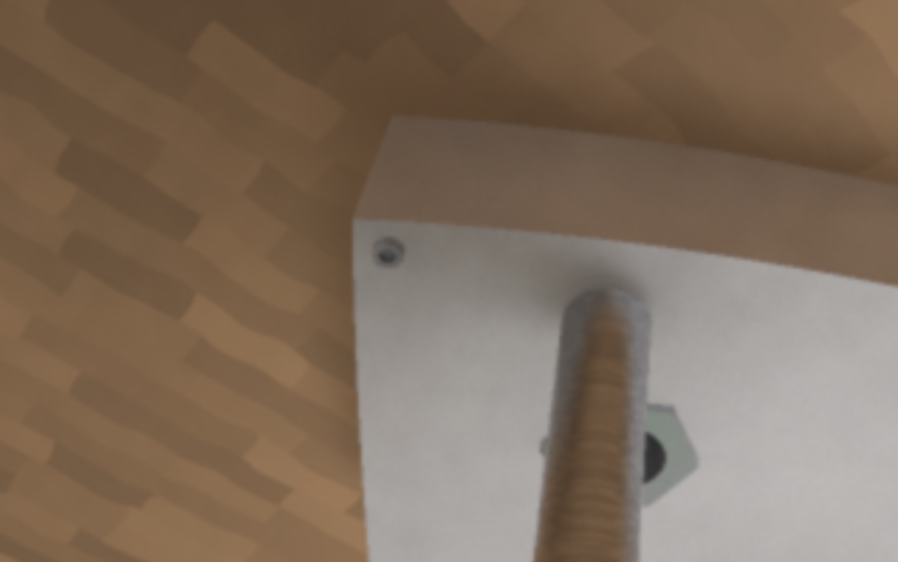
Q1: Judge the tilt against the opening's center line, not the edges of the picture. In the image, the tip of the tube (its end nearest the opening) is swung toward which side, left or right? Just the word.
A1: right
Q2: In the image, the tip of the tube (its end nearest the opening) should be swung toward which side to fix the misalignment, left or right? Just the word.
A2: left
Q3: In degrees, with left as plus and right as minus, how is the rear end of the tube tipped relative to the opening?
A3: +2°
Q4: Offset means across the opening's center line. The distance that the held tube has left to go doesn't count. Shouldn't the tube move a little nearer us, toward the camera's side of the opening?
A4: No
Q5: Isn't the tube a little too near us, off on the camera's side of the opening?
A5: Yes
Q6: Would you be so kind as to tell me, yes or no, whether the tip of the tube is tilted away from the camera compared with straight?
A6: No
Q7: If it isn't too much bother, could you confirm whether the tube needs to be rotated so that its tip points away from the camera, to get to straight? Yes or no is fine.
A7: Yes
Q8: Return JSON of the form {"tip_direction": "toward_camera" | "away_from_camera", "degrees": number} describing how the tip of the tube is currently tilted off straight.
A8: {"tip_direction": "toward_camera", "degrees": 4}
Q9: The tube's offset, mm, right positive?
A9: -3.0 mm
